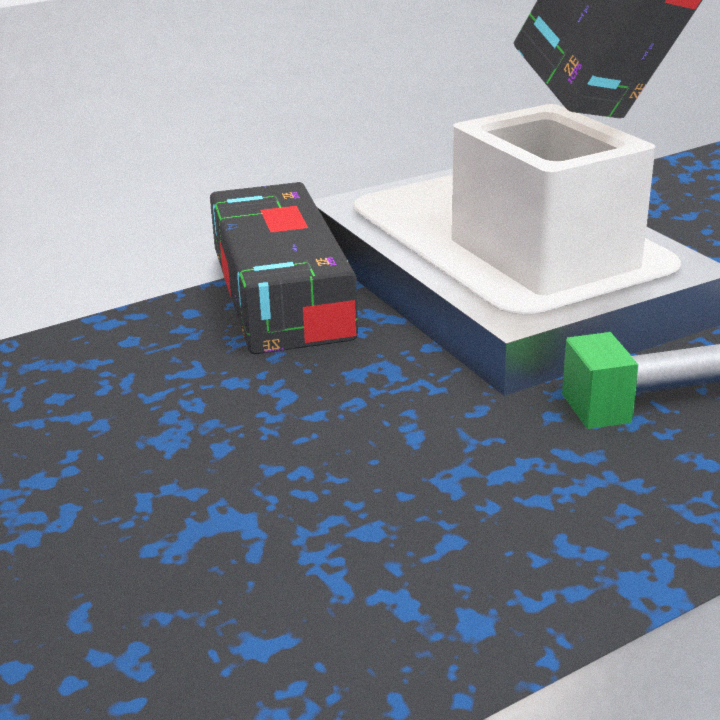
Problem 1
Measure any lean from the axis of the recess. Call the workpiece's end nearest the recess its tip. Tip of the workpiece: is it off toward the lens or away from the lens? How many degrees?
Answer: Away from the lens, 8°

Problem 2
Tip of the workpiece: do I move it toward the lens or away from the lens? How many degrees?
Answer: Toward the lens, 8°

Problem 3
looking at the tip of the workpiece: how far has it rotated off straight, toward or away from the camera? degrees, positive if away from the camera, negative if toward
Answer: +8°

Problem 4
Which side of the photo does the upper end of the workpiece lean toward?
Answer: The right.

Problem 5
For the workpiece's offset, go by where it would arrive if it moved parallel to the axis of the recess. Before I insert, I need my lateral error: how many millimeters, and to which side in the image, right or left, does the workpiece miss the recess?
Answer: 4.2 mm, right

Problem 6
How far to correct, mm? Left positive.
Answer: 4.2 mm

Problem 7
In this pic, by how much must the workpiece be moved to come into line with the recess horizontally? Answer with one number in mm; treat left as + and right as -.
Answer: +4.2 mm

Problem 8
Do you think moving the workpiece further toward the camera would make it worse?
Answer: No
